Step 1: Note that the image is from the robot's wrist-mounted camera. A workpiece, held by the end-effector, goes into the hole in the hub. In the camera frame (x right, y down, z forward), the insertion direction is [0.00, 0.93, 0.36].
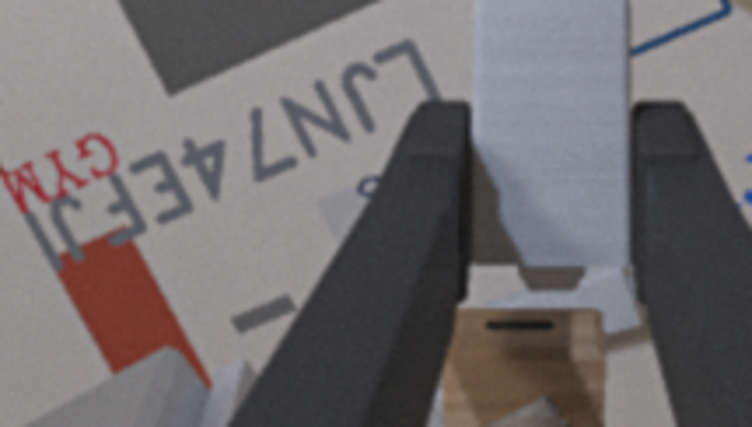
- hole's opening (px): (519, 325)
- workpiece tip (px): (551, 289)
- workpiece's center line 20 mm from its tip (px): (551, 135)
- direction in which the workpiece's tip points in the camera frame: [0.00, 0.93, 0.36]

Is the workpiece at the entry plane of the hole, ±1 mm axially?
no
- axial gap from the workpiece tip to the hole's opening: 5 mm
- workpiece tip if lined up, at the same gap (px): (519, 288)
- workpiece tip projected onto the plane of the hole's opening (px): (551, 326)

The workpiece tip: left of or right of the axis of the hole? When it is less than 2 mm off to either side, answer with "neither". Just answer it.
right

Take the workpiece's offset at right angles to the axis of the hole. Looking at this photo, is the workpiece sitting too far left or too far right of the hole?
It's sitting too far right.

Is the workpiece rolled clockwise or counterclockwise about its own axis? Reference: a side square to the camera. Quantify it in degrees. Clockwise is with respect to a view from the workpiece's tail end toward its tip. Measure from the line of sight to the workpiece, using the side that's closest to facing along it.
0°

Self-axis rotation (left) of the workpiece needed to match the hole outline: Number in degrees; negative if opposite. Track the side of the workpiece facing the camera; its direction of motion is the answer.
0
